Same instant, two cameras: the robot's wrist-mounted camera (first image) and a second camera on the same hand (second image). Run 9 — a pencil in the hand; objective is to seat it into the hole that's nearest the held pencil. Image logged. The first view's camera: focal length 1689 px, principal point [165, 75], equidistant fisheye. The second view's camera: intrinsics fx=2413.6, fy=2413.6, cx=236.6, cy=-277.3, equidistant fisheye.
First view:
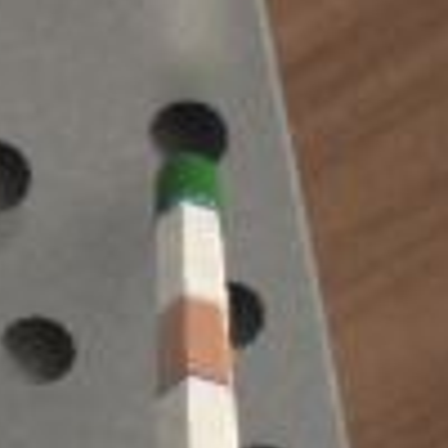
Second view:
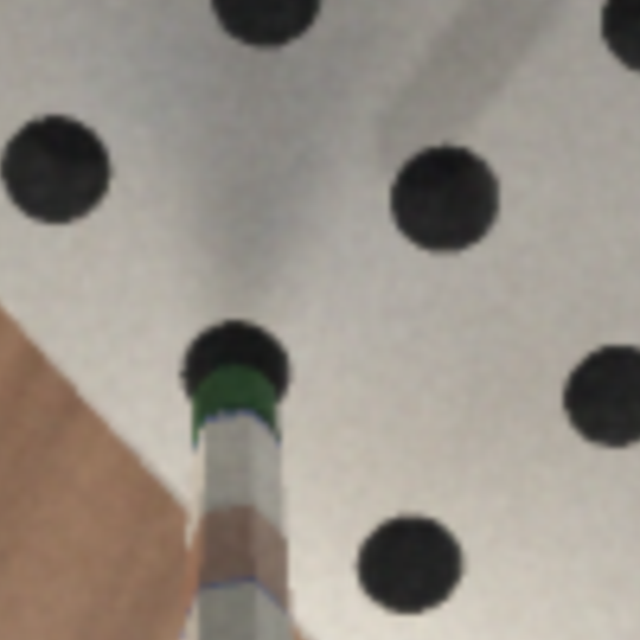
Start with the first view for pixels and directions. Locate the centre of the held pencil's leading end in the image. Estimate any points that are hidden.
[187, 179]

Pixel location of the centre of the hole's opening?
[187, 138]

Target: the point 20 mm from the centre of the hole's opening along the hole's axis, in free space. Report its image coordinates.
[190, 195]

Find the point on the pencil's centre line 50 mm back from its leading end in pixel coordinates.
[194, 365]

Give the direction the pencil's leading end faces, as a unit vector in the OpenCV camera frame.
[0.00, -0.32, 0.95]

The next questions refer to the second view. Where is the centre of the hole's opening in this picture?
[235, 373]

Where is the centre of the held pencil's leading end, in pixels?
[235, 403]

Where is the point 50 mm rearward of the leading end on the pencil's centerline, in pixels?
[235, 585]

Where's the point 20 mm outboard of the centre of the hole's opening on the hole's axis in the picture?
[235, 429]

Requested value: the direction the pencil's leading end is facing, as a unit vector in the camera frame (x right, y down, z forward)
[0.00, 0.00, 1.00]

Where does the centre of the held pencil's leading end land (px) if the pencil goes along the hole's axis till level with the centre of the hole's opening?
[235, 367]

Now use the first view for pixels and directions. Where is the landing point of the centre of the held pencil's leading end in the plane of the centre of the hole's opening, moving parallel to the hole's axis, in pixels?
[185, 142]

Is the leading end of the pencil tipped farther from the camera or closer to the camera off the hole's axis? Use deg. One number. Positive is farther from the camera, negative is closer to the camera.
0
